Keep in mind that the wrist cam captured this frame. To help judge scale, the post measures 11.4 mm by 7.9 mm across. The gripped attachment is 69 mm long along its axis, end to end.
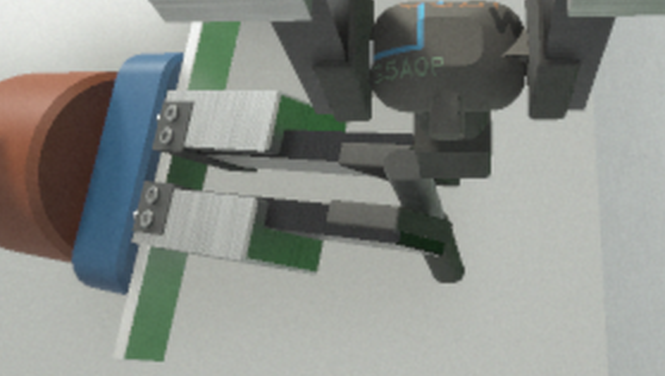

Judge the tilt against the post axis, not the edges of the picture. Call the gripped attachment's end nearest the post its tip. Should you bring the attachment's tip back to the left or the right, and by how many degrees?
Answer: The right, 2.1°

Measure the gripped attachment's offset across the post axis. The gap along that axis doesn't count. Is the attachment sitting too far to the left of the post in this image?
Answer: No

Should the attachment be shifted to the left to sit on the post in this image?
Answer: Yes
